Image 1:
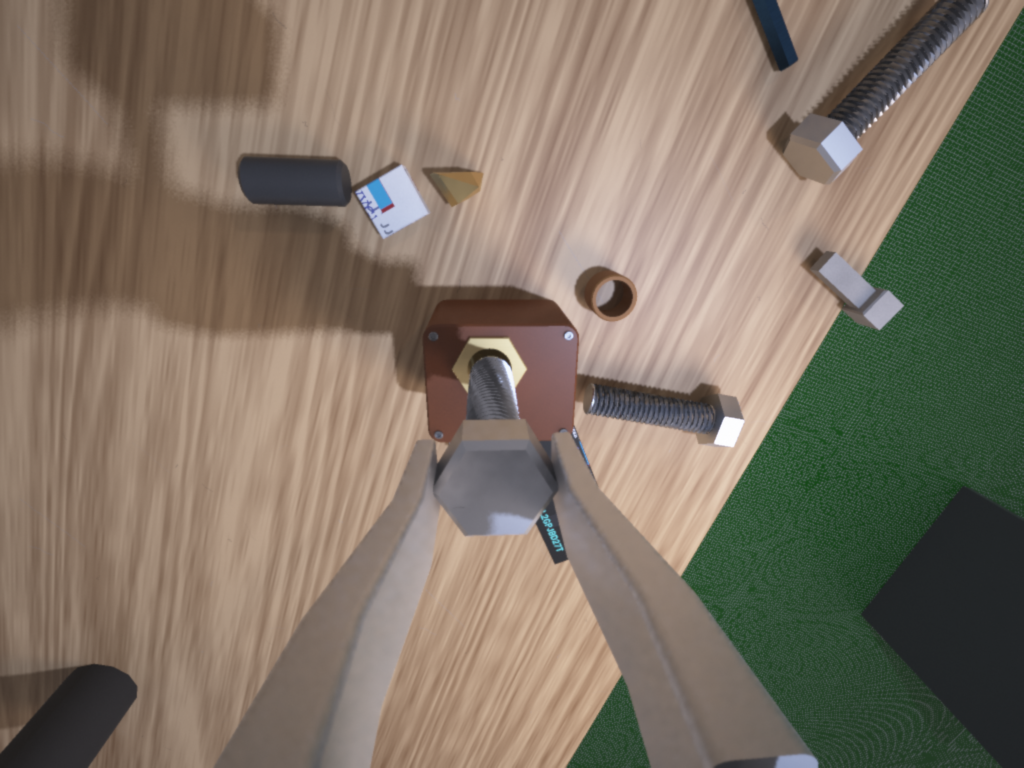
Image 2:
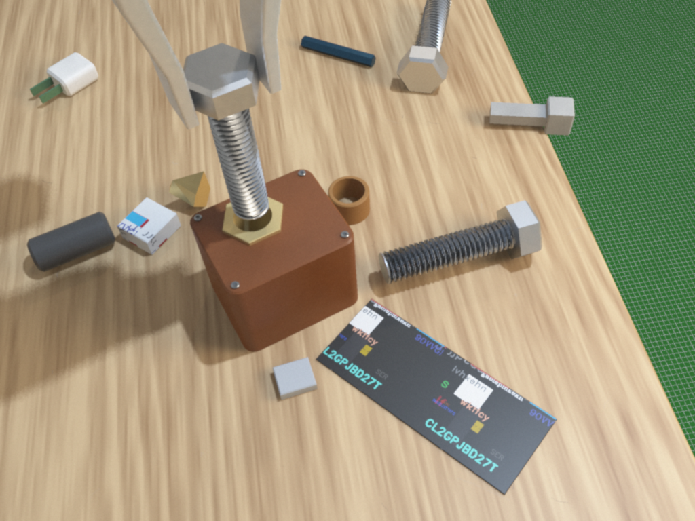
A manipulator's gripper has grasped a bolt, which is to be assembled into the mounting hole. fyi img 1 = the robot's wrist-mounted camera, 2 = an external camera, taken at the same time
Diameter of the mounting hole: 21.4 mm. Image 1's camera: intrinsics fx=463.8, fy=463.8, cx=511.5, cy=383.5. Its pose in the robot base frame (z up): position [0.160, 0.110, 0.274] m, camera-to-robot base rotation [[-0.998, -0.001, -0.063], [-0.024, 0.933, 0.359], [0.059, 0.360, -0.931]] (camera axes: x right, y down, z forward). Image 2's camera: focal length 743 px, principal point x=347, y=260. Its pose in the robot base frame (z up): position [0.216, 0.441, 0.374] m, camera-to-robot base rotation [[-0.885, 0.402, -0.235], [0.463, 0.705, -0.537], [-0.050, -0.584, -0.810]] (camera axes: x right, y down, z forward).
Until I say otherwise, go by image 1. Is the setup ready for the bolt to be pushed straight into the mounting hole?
Yes. It's lined up and straight, so guide it straight in.
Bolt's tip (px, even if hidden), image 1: x=490, y=375
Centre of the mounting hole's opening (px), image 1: x=489, y=369
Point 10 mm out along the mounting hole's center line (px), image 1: x=489, y=376
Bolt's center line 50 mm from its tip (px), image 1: x=492, y=423
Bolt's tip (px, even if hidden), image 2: x=251, y=206
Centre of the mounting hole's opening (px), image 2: x=252, y=216
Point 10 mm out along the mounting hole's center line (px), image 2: x=249, y=204
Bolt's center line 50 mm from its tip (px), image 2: x=234, y=139
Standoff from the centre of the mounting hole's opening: 8.1 mm
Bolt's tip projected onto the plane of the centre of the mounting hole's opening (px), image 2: x=253, y=216
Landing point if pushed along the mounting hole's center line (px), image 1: x=490, y=370
